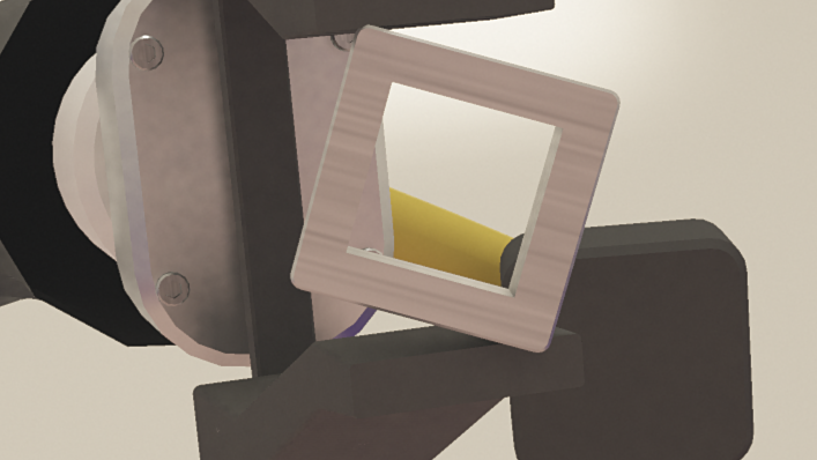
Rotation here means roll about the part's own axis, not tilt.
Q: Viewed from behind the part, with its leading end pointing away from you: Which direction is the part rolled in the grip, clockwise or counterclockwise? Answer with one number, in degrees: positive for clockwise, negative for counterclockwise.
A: -20.6
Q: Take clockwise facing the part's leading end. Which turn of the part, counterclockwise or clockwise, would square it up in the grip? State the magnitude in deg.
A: 20.6° counterclockwise
